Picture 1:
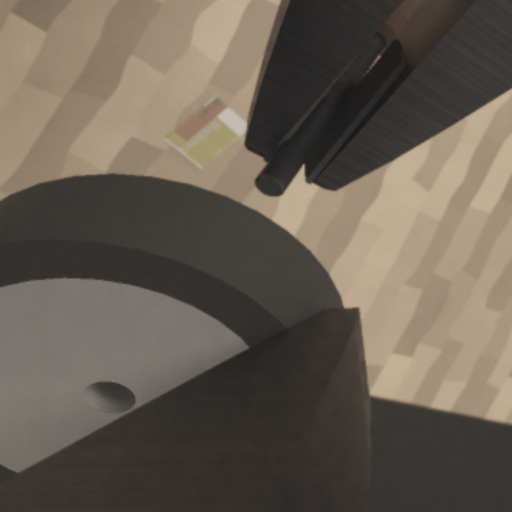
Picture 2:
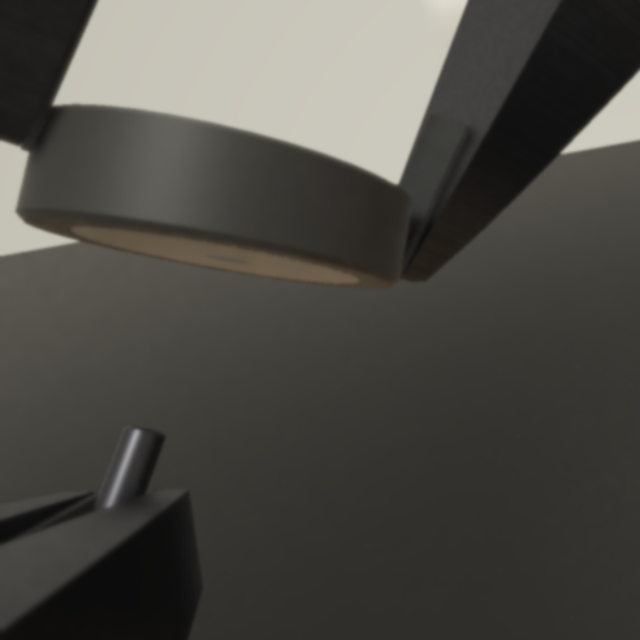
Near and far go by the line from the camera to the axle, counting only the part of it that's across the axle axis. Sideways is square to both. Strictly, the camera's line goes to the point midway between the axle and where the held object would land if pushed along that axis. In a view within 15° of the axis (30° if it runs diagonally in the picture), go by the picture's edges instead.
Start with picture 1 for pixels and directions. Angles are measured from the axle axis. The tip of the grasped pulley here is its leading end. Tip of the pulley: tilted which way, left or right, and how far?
2.3° to the left
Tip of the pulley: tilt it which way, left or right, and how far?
2.3° to the right
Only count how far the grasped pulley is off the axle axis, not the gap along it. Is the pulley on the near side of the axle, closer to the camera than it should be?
No
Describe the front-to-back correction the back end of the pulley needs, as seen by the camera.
Leaning away from the camera
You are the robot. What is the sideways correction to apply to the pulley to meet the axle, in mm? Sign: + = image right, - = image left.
+1.1 mm
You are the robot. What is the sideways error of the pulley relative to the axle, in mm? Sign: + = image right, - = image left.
-1.1 mm
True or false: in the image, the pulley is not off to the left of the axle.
False
